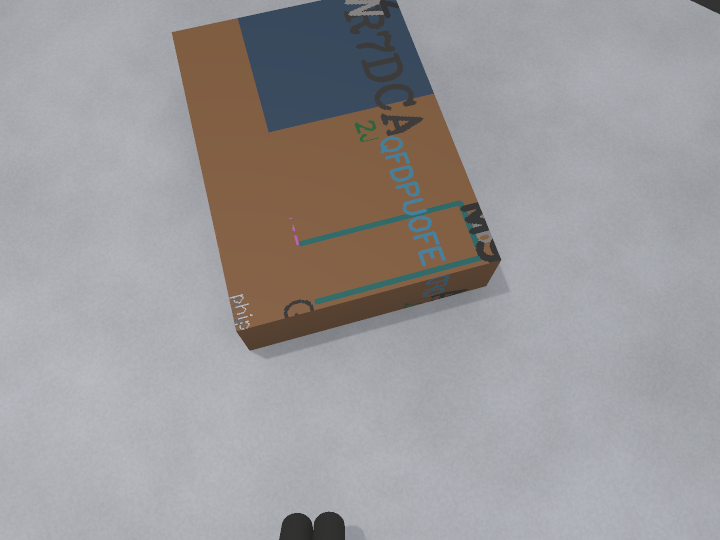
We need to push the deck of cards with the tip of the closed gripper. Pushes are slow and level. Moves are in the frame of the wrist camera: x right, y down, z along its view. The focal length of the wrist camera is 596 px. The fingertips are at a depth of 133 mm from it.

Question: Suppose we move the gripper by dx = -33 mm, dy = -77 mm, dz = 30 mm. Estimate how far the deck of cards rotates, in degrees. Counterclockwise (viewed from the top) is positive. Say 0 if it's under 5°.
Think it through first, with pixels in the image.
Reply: The push goes from (313, 527) to (203, 199).
In the image, it goes mostly up.
The center of mass is at (324, 155). Projected to the push's height, it's at (324, 148).
The push's line passes left of the center of mass.
Pushing up, left of the center of mass, turns it clockwise.
Answer: -30
